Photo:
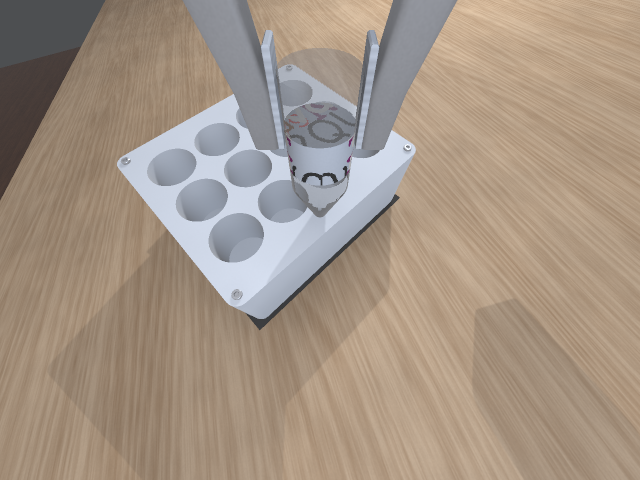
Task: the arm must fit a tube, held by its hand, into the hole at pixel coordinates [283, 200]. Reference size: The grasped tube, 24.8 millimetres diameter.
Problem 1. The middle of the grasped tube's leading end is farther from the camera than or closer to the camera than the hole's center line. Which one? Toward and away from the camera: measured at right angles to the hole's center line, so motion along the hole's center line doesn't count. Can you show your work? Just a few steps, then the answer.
Leading end at (320, 212), hole at (283, 200)
Gap along the axis ≈ 0.5 mm
Pushed straight in, it lands at (319, 213)
Its miss has a component of 16.6 px closer to the camera
Scale that way ≈ 1.61 px/mm
Offset = 16.6 / 1.61 = 10.3 mm
Answer: Closer
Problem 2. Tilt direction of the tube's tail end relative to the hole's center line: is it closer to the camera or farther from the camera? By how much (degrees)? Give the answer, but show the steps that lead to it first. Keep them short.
If it were straight, the tube would be seen about 31° from end-on
It's seen about 36° from end-on
Its tail end leans 36 - 31 = 5° farther from the camera, so its leading end points closer to the camera
Answer: 5° farther
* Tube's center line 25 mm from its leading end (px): (320, 177)
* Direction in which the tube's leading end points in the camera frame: [0.00, 0.50, 0.87]
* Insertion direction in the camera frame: [-0.01, 0.41, 0.91]
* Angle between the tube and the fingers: 0°
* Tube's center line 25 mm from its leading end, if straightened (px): (320, 182)
